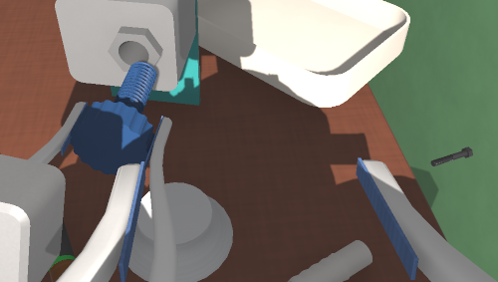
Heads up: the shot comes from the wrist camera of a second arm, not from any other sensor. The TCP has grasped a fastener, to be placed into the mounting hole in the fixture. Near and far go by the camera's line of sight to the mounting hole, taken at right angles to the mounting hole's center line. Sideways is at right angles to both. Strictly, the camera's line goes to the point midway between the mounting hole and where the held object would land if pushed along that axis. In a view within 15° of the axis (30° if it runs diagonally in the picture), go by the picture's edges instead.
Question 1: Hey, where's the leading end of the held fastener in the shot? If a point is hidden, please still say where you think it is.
x=143, y=72

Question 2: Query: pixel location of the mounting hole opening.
x=133, y=53

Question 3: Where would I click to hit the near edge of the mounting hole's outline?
x=138, y=42

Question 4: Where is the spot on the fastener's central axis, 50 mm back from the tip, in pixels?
x=114, y=135

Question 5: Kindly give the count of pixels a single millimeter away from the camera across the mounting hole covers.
1.4

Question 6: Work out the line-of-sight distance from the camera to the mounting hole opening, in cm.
29.1 cm

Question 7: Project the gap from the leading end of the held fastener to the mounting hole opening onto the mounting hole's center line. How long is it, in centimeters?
0.60 cm

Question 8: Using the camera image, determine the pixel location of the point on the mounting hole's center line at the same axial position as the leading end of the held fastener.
x=130, y=60

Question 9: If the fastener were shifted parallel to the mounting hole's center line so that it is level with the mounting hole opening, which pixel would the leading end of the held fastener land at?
x=146, y=66

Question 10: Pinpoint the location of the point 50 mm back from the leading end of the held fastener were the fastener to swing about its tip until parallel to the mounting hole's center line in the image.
x=114, y=135

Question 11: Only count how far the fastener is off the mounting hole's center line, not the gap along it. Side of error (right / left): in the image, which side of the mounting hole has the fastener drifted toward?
Right

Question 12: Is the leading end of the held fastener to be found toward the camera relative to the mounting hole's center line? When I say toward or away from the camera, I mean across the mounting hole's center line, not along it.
No
